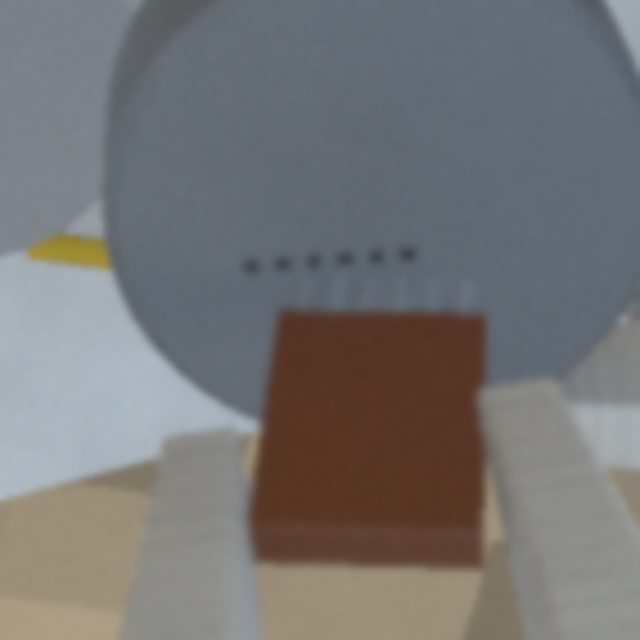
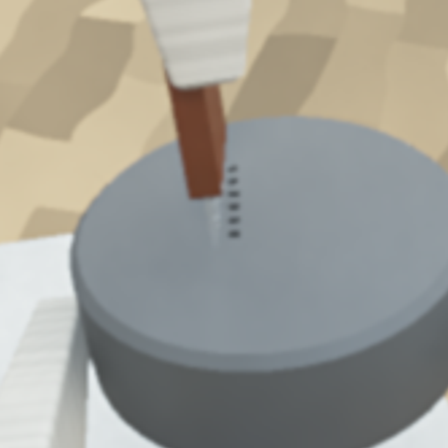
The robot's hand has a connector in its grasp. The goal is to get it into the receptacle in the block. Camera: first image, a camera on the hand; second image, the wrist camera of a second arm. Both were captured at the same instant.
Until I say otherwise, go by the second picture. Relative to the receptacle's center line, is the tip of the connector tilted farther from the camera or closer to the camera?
closer
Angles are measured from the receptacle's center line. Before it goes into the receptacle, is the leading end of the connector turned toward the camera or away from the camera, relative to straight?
toward
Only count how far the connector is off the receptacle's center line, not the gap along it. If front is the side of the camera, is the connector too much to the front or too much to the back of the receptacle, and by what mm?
Too much to the front, 4.3 mm.
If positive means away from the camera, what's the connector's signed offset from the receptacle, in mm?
-4.3 mm
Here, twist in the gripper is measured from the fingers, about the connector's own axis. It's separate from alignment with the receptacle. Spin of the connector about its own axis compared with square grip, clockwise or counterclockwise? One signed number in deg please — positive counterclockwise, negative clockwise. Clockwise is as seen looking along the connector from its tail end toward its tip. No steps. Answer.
-6
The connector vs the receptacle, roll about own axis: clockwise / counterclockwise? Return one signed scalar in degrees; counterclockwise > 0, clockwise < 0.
-1
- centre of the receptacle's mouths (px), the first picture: (329,261)
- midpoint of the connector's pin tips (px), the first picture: (386,281)
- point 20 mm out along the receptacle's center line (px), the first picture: (348,399)
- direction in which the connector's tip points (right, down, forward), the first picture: [0.10, -0.56, 0.82]
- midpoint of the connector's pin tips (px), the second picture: (218,216)
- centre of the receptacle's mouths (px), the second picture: (233,199)
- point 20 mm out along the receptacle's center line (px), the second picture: (211,49)
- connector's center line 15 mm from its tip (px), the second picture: (196,95)
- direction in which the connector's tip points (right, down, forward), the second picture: [0.15, 0.86, 0.49]
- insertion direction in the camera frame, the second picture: [0.12, 0.78, 0.61]
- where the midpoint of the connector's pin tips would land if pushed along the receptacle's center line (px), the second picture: (219,224)
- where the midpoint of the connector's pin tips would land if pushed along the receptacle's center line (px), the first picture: (385,274)
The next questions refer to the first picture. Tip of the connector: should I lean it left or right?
Left.
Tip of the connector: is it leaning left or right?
Right.
